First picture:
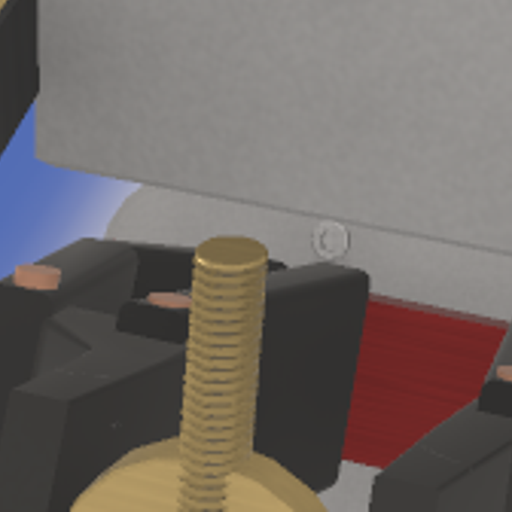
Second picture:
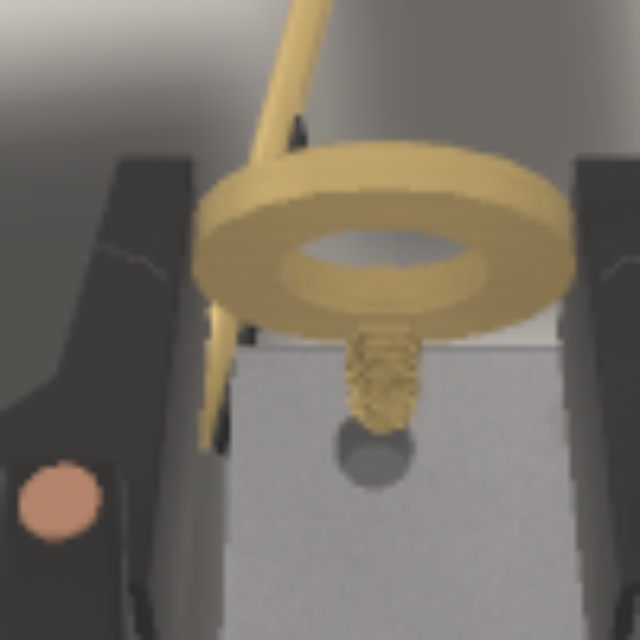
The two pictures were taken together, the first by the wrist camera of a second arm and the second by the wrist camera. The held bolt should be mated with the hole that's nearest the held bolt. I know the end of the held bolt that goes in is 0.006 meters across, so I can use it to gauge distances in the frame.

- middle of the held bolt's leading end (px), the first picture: (231,250)
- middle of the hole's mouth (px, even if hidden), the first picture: (240,146)
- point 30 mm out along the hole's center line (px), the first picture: (227,480)
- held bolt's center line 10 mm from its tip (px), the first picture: (222,371)
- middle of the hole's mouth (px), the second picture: (374,448)
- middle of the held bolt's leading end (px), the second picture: (383,399)
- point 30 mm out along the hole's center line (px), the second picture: (372,360)
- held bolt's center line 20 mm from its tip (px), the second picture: (383,306)
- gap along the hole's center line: 7.6 mm
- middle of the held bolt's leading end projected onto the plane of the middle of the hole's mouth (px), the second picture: (383,419)
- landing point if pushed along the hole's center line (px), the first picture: (235,161)
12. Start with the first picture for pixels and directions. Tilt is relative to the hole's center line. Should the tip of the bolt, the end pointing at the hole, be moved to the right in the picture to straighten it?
No
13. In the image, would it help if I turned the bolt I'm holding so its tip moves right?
No
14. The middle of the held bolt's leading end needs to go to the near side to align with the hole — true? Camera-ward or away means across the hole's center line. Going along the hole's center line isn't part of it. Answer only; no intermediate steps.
no
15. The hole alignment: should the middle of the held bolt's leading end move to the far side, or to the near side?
far side
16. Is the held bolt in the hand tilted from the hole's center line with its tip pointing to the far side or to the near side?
far side
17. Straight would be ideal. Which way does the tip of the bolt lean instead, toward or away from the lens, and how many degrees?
Away from the lens, 6.0°
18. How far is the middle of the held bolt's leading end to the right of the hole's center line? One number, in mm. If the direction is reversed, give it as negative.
-0.3
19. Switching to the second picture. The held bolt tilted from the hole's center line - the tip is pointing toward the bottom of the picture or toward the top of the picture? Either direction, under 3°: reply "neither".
down
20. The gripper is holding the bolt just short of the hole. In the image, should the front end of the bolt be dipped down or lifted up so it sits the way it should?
up
